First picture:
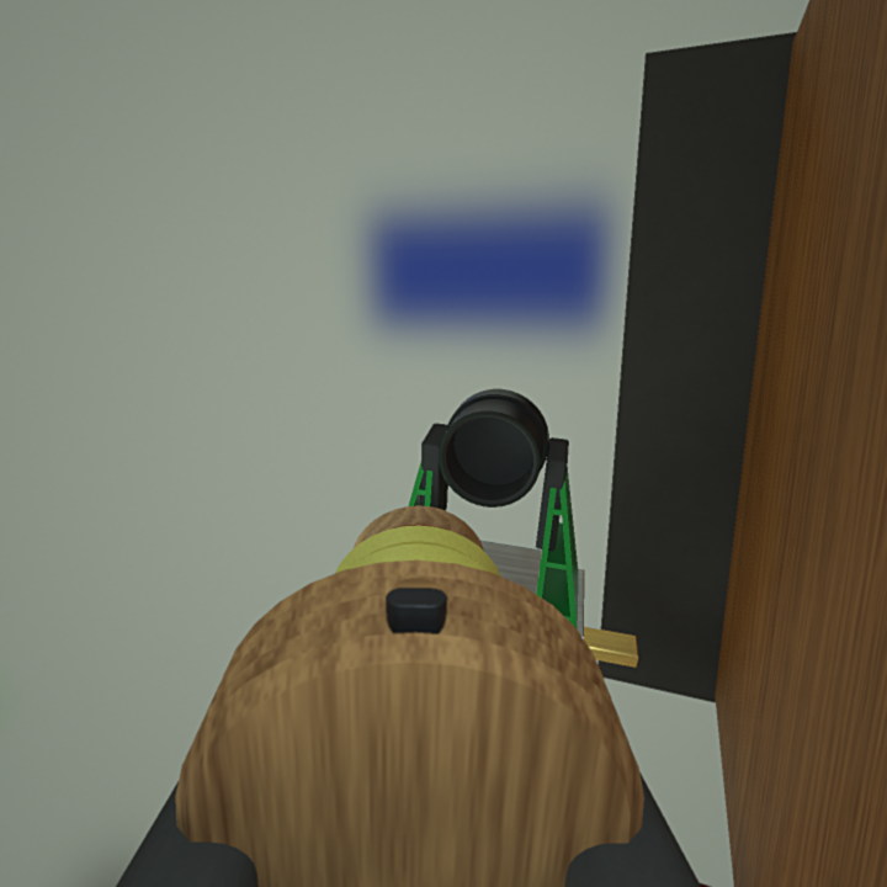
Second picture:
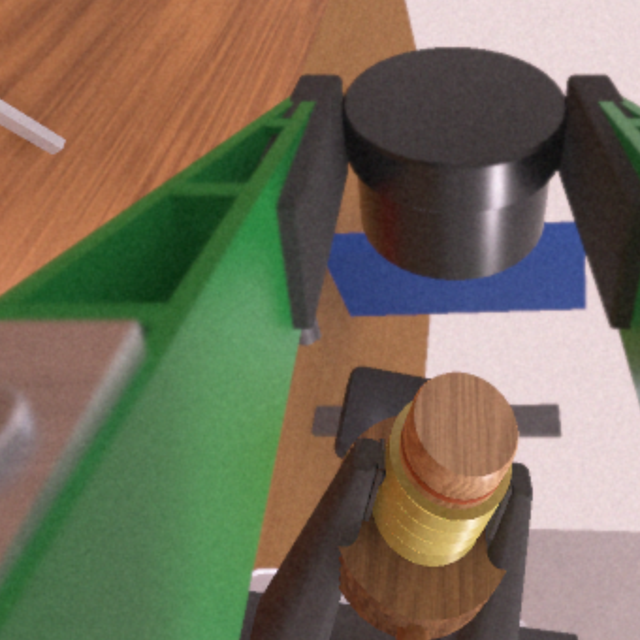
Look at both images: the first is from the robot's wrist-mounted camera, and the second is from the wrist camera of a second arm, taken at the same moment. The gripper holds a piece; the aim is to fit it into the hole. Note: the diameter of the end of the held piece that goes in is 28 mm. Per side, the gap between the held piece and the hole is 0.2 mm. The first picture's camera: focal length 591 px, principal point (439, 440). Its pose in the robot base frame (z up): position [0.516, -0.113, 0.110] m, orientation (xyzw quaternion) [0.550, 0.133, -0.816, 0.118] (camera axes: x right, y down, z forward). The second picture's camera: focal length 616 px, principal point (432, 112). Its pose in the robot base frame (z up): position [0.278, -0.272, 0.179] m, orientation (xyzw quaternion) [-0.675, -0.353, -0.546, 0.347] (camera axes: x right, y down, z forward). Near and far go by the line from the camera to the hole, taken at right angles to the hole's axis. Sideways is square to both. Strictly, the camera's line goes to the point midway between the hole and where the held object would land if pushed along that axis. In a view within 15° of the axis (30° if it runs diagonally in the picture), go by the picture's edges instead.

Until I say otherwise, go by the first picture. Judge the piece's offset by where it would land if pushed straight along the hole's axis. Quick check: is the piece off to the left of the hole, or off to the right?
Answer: It's off to the left.

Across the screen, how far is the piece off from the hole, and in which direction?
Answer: 5.1 mm to the left

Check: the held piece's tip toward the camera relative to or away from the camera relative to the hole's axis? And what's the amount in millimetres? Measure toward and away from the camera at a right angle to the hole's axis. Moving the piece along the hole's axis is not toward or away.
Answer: toward, 1.0 mm
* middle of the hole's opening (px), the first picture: (488, 460)
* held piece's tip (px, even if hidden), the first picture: (418, 564)
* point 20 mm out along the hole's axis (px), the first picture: (478, 484)
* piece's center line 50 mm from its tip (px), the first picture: (413, 770)
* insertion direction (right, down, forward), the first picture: [0.22, -0.31, 0.92]
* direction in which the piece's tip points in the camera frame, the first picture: [-0.02, -0.33, 0.94]
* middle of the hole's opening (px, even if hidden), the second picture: (452, 211)
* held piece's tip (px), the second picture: (466, 420)
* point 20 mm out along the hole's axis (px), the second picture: (450, 287)
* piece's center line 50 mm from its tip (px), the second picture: (420, 514)
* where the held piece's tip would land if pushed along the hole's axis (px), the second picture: (476, 202)
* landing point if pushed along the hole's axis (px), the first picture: (475, 451)

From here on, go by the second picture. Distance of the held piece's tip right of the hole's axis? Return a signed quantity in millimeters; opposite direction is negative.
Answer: 4.4

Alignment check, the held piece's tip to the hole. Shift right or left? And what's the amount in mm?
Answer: left, 4.4 mm

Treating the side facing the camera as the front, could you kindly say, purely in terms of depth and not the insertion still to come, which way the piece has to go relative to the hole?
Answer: Toward the front

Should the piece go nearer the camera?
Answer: Yes
